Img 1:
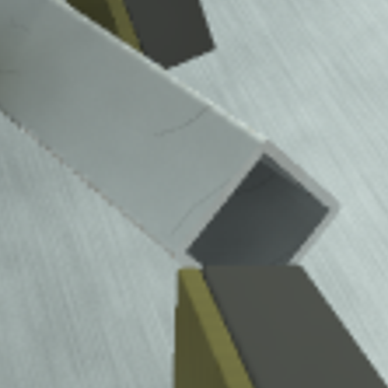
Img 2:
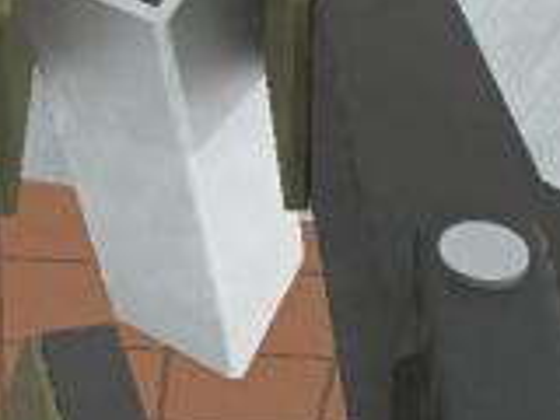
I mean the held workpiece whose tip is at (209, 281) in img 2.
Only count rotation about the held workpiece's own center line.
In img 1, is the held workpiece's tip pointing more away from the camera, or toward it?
toward

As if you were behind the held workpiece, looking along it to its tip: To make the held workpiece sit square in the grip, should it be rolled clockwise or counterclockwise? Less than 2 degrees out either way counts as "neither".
counterclockwise

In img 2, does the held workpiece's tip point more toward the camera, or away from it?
away
